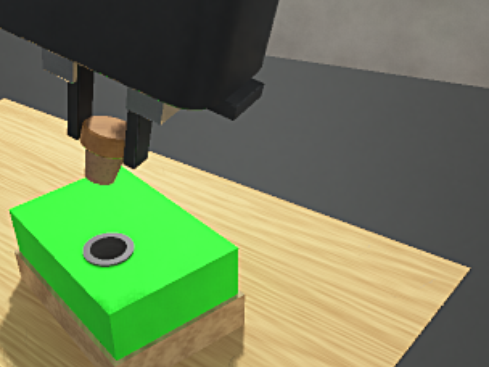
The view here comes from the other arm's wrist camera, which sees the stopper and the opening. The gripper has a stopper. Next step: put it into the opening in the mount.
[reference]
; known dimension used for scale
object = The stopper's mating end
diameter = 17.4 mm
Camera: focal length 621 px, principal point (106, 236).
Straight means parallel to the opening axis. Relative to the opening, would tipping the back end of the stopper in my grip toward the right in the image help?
No
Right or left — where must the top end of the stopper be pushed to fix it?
It must be pushed to the left.
